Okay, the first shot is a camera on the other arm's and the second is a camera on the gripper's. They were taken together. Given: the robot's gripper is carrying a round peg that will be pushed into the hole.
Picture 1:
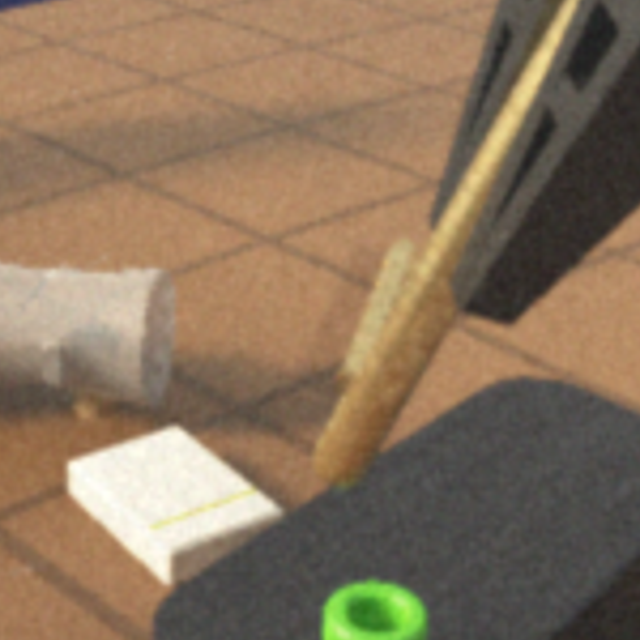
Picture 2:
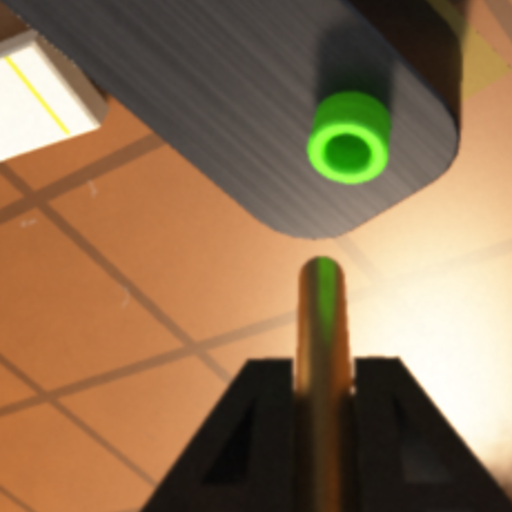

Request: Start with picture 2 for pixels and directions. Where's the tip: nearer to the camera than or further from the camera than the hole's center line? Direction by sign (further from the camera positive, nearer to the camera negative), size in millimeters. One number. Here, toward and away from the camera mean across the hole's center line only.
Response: +5.2
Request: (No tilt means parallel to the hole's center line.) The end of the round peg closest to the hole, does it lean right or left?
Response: It leans left.
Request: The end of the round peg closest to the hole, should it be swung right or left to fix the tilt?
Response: It should be swung right.
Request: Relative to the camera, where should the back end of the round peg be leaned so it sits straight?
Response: Away from the camera
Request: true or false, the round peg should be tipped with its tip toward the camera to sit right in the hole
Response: true
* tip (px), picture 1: (330, 480)
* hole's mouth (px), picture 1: (377, 611)
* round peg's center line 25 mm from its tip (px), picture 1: (456, 256)
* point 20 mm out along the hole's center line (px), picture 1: (396, 429)
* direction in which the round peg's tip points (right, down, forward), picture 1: [-0.49, 0.70, 0.53]
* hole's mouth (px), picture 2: (347, 153)
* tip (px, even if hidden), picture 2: (321, 268)
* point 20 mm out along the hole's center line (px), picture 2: (326, 276)
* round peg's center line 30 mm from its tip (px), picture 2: (325, 441)
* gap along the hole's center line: 14.0 mm
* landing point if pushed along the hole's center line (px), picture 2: (336, 186)
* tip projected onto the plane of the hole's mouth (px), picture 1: (320, 605)
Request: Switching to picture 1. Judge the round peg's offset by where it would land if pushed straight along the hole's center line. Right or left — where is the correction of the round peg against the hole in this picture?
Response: Right
